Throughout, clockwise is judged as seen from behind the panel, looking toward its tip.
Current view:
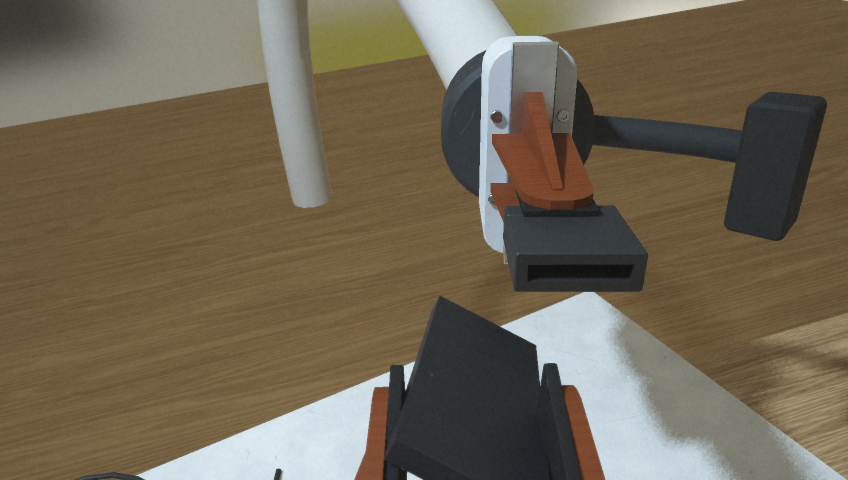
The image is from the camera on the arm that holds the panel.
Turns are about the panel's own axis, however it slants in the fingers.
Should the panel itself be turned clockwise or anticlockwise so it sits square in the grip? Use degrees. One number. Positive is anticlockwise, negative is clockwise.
27
